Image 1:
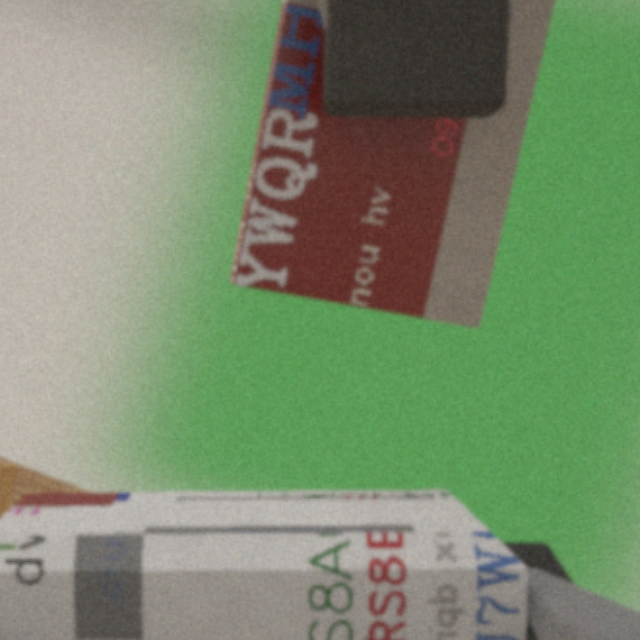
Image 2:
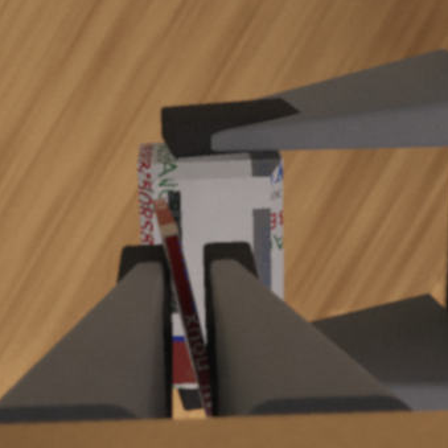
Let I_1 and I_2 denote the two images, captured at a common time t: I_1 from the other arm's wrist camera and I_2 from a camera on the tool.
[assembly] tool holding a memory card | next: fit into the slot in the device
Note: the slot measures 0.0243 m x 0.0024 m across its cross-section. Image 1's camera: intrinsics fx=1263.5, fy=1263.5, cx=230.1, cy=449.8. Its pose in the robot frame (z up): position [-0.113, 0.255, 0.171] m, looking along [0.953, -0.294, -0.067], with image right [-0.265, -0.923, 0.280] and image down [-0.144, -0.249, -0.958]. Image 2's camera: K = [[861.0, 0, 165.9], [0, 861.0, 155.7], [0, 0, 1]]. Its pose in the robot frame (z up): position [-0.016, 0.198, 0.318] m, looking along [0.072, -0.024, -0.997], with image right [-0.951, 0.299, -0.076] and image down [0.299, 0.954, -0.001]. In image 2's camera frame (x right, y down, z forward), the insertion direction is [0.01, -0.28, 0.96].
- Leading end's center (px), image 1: [355, 306]
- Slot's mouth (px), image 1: [304, 497]
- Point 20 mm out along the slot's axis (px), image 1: [304, 285]
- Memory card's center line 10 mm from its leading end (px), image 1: [378, 198]
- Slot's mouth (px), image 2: [176, 253]
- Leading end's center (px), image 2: [175, 270]
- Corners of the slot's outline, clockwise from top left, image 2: [167, 191], [180, 190], [185, 313], [172, 314]
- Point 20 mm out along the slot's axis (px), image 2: [176, 302]
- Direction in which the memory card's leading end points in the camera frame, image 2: [-0.06, -0.09, 0.99]
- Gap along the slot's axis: 18 mm
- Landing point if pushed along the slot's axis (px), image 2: [174, 229]
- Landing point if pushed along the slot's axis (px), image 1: [355, 497]

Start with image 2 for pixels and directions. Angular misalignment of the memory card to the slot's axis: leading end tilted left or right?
Left

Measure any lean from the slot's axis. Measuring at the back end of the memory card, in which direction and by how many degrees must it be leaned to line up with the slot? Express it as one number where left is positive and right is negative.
+3.9°

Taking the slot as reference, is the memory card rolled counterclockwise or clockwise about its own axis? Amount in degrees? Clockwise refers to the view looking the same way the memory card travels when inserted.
Counterclockwise, 10.7°

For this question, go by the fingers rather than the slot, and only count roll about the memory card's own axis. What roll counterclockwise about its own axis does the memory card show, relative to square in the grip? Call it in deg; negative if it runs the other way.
+11.1

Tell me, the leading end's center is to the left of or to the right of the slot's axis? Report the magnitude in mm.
0 mm

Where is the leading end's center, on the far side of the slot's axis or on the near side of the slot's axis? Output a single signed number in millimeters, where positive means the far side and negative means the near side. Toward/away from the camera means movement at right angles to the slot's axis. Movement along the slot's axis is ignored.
-5

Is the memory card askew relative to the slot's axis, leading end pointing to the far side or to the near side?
Far side
